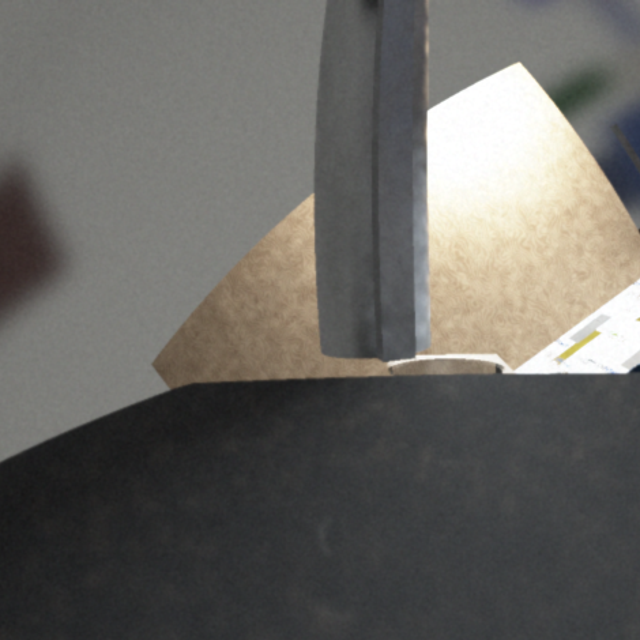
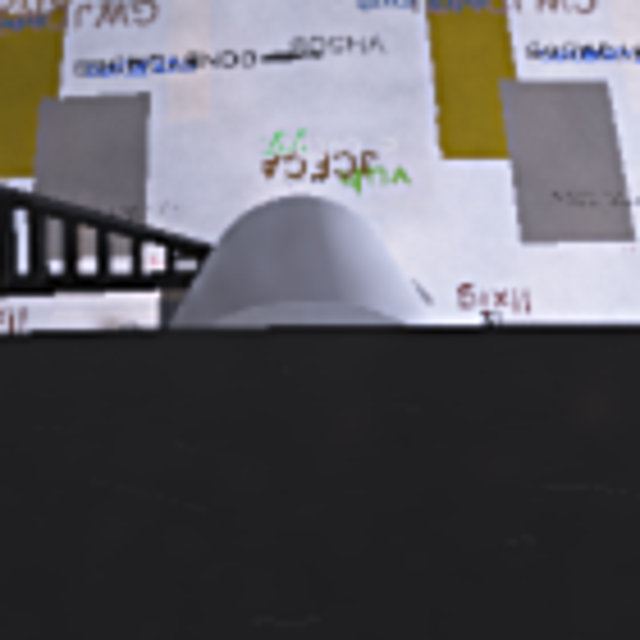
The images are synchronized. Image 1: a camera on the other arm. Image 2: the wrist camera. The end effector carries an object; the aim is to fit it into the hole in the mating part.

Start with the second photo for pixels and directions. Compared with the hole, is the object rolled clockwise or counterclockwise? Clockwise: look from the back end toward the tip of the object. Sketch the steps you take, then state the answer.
Across its tip, its midline runs from (199, 337) to (403, 245)
Matched to the hole, that would run from (188, 292) to (412, 291)
So it's rolled about 24° counterclockwise
Answer: counterclockwise

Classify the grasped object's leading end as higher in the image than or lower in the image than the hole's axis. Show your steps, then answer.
Tip at (300, 291), hole at (295, 403)
Gap along the axis ≈ 7.7 mm
Pushed straight in, it lands at (298, 286)
Its miss has a component of 116.9 px up in the image
Scale that way ≈ 4.96 px/mm
Offset = 116.9 / 4.96 = 23.6 mm
Answer: higher

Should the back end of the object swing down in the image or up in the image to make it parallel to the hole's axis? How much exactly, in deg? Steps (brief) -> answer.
Tip at (300, 291)
30 mm back along its center line: (301, 315)
If it were straight, that would be at (310, 316)
The difference has a component of 0.2 px up in the image
At about 5.87 px/mm, that's 0.2 / 5.87 = 0.0 mm
Its back end leans asin(0.0 / 30) = 0° that way
Answer: 0°

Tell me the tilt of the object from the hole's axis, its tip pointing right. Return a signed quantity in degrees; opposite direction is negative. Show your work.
Tip at (300, 291)
30 mm back along its center line: (301, 315)
If it were straight, that would be at (310, 316)
The difference has a component of 9.0 px left
At about 5.93 px/mm, that's 9.0 / 5.93 = 1.5 mm
Its back end leans asin(1.5 / 30) = 3° that way, so its tip points right
Answer: 3
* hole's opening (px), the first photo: (446, 367)
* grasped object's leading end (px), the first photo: (375, 346)
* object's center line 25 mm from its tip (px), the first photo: (372, 271)
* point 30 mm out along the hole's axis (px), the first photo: (445, 277)
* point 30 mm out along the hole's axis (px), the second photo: (304, 440)
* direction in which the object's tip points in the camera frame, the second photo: [0.02, -0.24, 0.97]
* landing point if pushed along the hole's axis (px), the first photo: (376, 369)
